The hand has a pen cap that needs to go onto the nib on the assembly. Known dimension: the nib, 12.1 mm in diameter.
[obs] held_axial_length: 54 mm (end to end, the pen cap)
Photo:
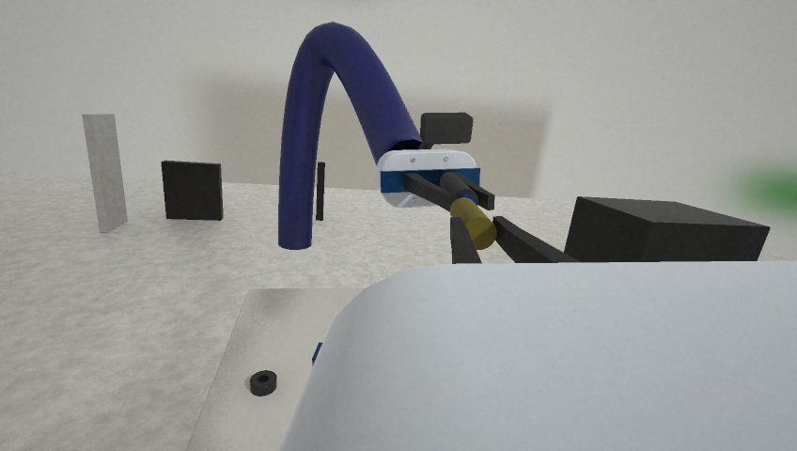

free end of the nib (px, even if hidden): (469, 206)
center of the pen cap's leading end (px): (463, 210)
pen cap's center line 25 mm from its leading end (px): (469, 219)
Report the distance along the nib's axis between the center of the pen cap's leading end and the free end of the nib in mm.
Can't tell exactly at this size: about 2 to 28 mm. A closer look would settle it.
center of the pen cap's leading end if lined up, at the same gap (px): (471, 208)
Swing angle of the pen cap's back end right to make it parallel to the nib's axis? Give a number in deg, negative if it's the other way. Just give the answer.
0
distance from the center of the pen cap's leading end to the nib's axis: 6 mm
